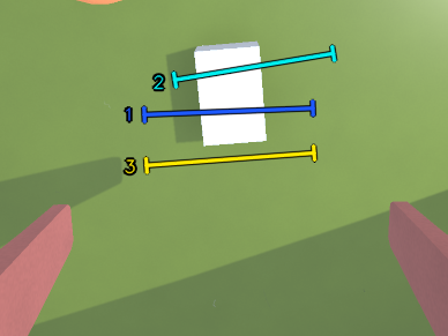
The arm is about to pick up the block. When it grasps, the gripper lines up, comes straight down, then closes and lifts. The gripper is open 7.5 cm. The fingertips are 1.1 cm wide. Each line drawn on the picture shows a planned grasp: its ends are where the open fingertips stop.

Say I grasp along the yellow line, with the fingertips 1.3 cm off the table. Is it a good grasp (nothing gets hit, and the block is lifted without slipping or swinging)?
No
